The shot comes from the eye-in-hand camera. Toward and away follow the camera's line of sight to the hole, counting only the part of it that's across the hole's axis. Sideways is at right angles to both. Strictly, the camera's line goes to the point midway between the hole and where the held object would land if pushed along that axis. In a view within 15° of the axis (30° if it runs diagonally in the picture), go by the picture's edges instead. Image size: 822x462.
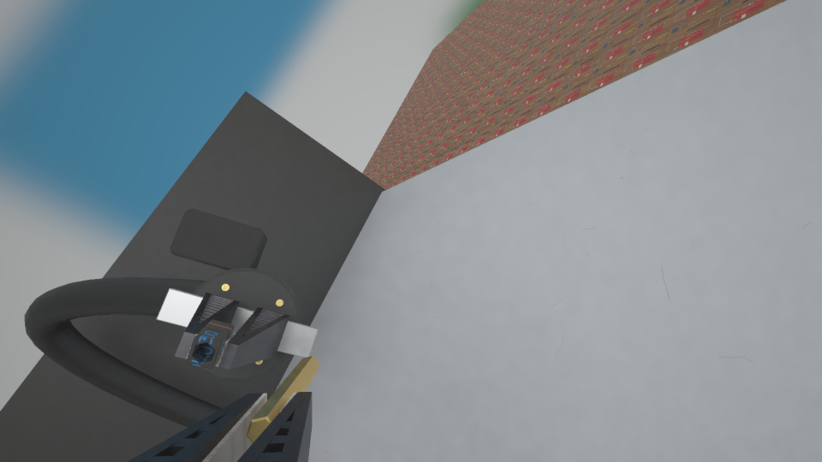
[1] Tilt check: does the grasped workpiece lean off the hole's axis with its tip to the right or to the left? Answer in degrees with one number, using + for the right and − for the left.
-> 12
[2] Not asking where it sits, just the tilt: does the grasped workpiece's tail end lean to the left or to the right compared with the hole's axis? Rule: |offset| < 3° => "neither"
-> left
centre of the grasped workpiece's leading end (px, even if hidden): x=310, y=365
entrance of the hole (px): x=203, y=352
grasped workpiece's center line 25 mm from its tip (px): x=291, y=390
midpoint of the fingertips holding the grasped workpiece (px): x=280, y=409
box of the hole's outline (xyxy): [192, 342, 215, 363]
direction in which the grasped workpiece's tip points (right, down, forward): [-0.03, 0.03, 1.00]
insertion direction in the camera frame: [-0.23, -0.03, 0.97]
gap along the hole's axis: 4.2 mm
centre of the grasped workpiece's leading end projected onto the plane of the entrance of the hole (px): x=310, y=361
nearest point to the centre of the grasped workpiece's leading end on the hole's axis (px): x=200, y=356
